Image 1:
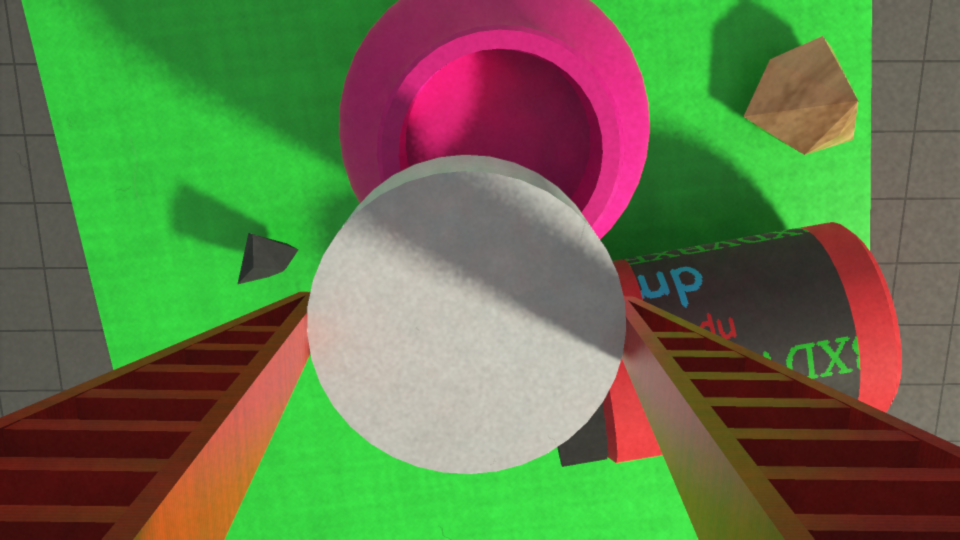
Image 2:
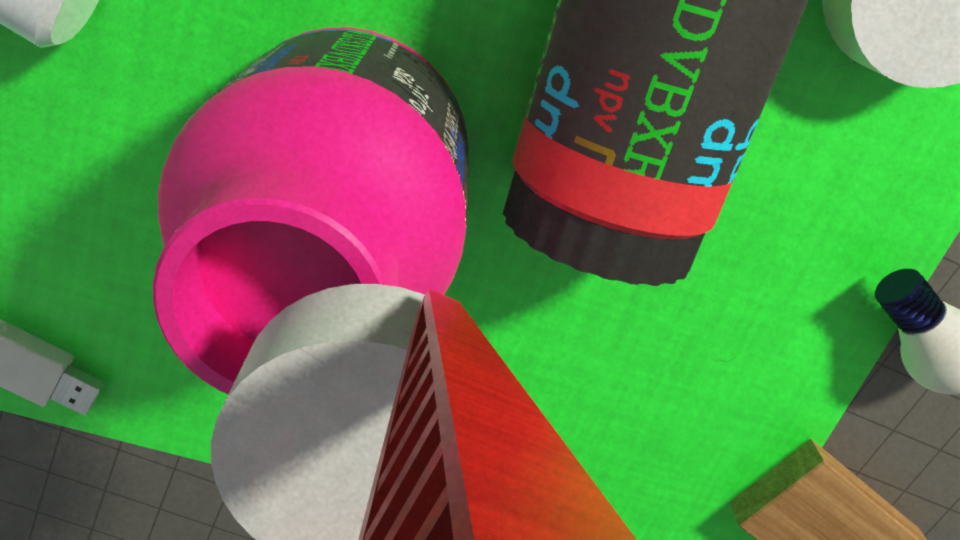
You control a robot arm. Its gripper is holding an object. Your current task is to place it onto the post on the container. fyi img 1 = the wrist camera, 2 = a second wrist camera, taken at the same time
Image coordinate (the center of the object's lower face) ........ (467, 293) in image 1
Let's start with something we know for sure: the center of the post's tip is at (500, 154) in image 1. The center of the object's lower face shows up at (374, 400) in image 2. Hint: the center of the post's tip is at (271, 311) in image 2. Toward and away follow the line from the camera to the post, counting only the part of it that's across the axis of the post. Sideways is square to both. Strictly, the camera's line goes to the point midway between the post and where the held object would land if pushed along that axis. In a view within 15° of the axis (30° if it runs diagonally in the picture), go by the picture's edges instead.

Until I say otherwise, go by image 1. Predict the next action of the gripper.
Move the object 5.7 mm right and 22.5 mm up in the image. Then push it straight on.
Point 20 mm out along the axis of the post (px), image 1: (505, 170)
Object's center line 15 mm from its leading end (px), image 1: (467, 322)
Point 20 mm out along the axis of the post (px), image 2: (241, 373)
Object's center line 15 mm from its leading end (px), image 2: (363, 454)
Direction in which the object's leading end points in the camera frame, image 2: [0.00, -0.43, 0.90]
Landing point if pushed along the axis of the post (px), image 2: (378, 381)
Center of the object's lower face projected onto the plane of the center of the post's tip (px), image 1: (467, 283)
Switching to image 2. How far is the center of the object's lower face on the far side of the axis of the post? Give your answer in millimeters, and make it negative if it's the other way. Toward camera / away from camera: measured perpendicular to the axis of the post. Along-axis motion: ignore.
7.6
